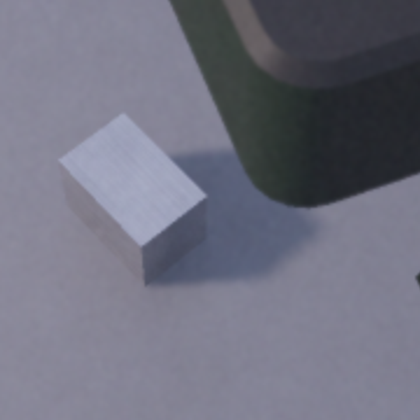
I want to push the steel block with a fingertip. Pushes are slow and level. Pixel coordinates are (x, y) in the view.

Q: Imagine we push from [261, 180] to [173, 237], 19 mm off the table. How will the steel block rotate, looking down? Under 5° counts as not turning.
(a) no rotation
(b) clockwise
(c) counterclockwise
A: b
